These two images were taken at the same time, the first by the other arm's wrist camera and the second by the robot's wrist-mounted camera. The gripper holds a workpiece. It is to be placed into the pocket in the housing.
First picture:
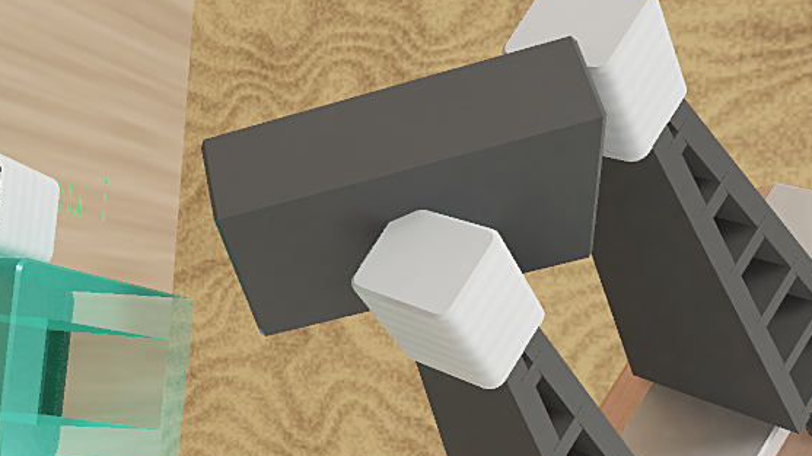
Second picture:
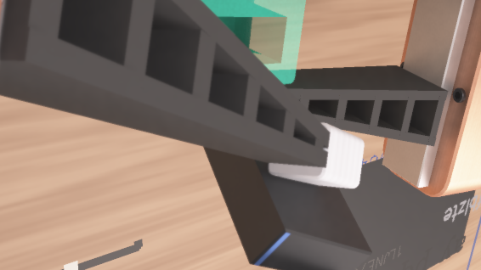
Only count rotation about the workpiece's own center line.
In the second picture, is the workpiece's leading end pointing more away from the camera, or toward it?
Away
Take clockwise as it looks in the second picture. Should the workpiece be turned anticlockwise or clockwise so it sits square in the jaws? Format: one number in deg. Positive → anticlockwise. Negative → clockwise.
9
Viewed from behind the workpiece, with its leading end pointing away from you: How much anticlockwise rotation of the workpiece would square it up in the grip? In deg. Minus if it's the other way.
9
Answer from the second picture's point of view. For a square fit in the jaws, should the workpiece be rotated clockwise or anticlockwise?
Anticlockwise
